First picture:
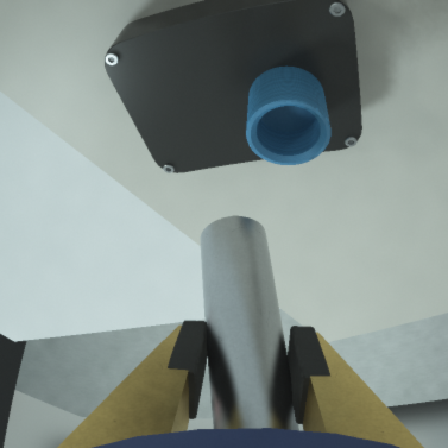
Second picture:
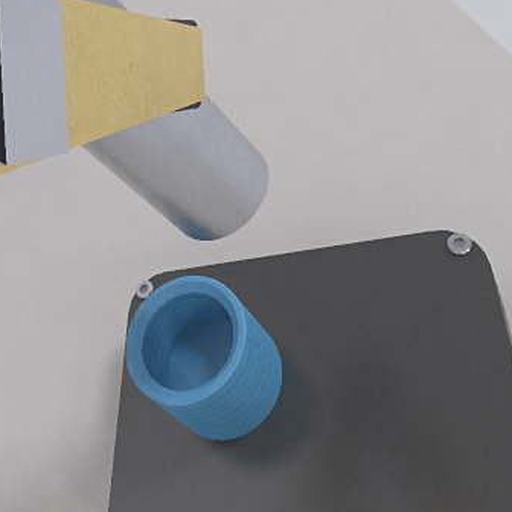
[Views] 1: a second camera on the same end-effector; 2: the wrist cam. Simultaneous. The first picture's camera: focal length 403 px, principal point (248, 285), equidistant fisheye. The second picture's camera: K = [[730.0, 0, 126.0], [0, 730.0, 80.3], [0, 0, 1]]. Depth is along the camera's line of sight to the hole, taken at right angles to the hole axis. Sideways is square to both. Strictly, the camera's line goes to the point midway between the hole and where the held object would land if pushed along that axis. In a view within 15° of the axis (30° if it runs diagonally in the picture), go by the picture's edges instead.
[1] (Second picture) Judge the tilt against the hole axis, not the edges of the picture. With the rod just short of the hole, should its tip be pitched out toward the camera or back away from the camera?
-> Back away from the camera

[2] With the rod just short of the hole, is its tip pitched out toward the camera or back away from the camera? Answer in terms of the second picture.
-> Out toward the camera

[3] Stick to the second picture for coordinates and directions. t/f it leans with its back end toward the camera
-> false

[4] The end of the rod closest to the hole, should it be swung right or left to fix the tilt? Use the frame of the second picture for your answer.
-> It should be swung left.

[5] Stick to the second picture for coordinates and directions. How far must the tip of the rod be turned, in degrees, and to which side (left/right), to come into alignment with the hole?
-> 6 degrees, left

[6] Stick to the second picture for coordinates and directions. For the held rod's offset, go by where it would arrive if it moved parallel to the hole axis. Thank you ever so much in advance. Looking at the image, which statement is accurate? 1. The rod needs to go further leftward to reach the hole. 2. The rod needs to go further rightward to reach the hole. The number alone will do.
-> 1
